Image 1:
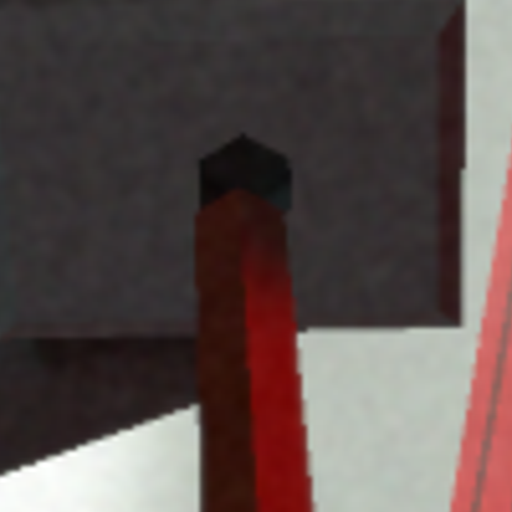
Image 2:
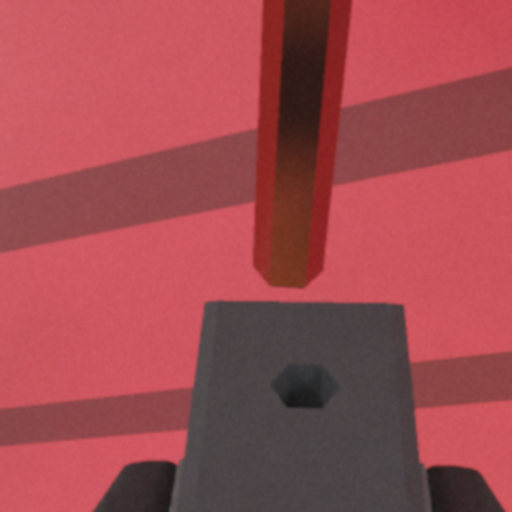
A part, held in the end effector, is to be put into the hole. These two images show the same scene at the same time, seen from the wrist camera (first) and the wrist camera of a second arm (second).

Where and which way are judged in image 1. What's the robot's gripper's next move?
Swing the part's back end 2.8° left and 3.2° toward the camera, pivoting on its tip. Move the part 2 mm away from the camera. Then guide it straight in.
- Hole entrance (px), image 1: (245, 185)
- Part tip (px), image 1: (240, 234)
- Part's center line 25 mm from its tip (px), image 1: (252, 436)
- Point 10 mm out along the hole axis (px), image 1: (241, 239)
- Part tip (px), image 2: (287, 271)
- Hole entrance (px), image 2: (305, 385)
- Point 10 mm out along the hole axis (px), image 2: (306, 305)
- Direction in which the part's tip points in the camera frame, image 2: [-0.07, 0.71, 0.70]
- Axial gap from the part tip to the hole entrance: 14 mm
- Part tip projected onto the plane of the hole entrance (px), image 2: (287, 385)
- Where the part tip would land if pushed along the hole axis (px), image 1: (244, 160)
